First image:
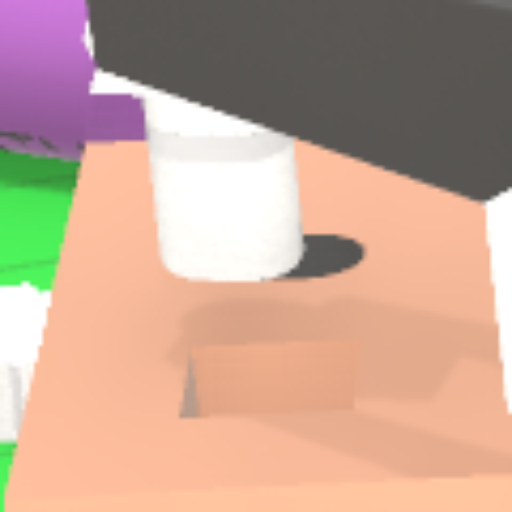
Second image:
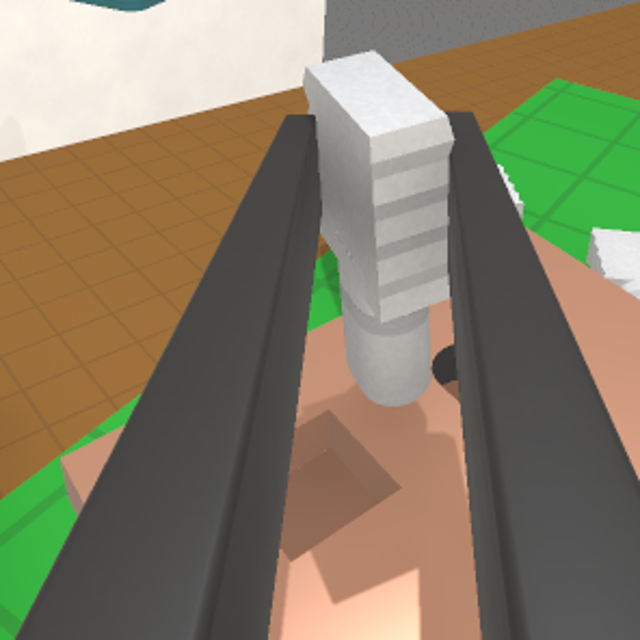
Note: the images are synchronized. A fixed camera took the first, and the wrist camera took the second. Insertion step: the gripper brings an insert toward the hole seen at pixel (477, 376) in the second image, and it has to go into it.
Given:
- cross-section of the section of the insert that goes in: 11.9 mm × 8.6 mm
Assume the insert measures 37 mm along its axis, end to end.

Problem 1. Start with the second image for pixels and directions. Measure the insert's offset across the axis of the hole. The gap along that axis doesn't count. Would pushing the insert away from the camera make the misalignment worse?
No
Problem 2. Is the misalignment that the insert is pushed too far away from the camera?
No
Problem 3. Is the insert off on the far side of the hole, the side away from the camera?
No
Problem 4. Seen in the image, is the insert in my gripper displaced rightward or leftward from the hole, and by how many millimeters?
Leftward, 10.8 mm
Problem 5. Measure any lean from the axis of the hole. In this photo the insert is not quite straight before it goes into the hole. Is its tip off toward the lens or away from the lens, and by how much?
Away from the lens, 2°
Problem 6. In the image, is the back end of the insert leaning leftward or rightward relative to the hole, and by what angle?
Leftward, 2°
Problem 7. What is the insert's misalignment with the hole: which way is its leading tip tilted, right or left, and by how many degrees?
Right, 2 degrees
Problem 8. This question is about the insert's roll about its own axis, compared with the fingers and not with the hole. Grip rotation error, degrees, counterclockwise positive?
+25°
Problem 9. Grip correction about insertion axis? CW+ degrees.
+25°
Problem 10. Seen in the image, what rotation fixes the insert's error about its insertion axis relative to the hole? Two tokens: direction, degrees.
anticlockwise 13
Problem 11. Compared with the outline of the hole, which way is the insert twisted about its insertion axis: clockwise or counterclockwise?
It's twisted clockwise.
